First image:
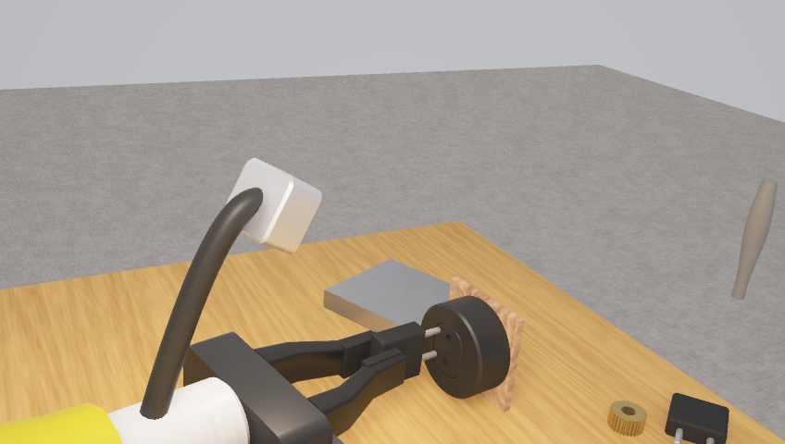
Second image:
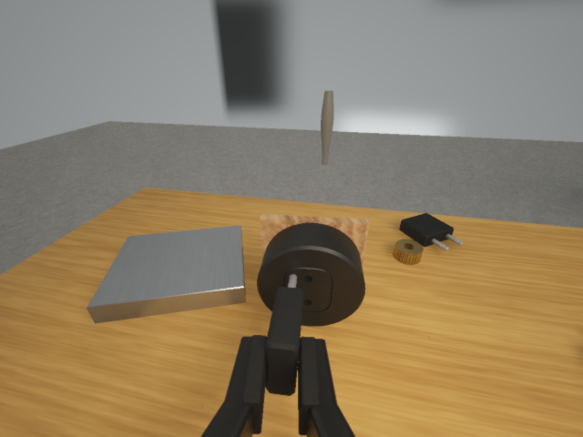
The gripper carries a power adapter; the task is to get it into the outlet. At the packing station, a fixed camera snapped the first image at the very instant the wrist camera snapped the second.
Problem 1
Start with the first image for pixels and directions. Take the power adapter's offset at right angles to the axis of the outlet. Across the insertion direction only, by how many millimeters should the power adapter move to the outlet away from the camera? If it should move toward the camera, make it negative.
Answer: -5.5 mm
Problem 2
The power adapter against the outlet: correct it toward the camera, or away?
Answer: toward the camera
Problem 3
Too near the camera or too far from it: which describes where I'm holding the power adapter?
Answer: Too far from it.
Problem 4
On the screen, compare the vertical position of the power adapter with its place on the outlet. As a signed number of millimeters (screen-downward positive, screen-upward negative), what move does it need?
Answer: +7.4 mm
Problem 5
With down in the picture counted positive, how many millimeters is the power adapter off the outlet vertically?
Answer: -7.4 mm
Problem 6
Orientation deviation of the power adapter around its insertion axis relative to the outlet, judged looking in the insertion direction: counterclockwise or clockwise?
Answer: clockwise
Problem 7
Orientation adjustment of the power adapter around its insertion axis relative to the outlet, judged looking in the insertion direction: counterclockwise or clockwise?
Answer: counterclockwise
